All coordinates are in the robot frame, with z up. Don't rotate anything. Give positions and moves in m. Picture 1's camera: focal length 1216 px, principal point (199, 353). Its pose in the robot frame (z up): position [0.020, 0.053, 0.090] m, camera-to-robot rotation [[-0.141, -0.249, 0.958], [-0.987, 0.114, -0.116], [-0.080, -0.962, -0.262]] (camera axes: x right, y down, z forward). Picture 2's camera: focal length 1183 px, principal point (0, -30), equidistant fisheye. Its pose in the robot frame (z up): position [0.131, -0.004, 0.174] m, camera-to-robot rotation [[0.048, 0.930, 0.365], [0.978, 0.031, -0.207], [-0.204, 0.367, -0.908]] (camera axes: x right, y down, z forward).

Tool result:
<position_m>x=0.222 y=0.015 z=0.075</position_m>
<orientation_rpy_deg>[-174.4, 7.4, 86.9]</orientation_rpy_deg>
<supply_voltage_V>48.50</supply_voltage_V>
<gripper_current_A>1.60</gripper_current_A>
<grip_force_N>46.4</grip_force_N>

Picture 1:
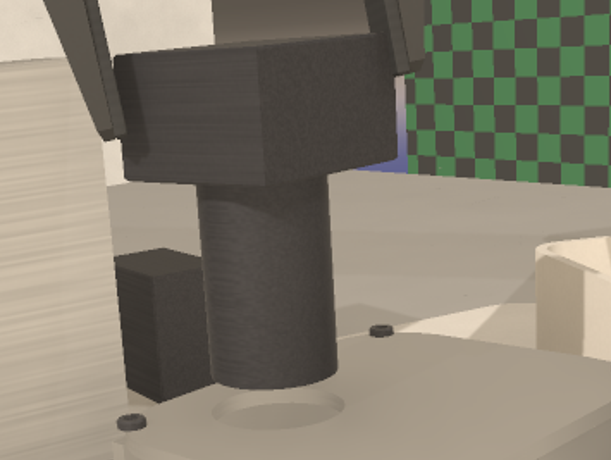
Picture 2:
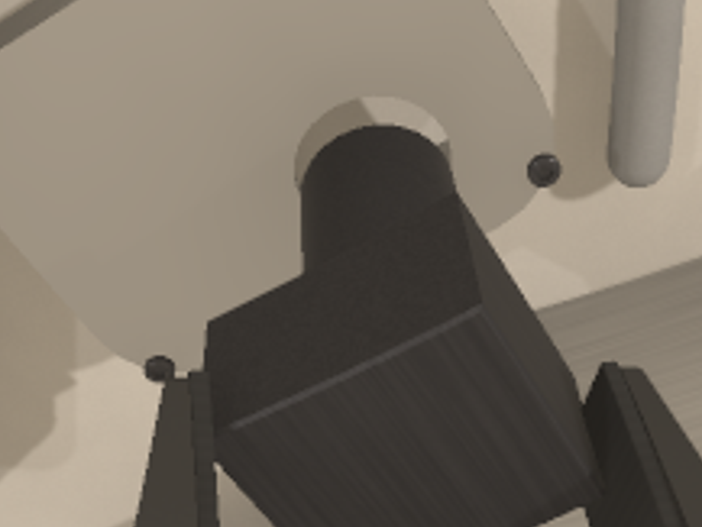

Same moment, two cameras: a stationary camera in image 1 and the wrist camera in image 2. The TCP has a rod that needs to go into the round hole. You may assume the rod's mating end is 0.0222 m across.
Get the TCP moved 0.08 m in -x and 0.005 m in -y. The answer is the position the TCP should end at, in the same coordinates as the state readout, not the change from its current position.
x=0.142 y=0.010 z=0.075
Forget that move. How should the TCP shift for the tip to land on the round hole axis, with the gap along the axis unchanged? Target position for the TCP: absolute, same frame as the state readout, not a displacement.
x=0.222 y=0.015 z=0.075
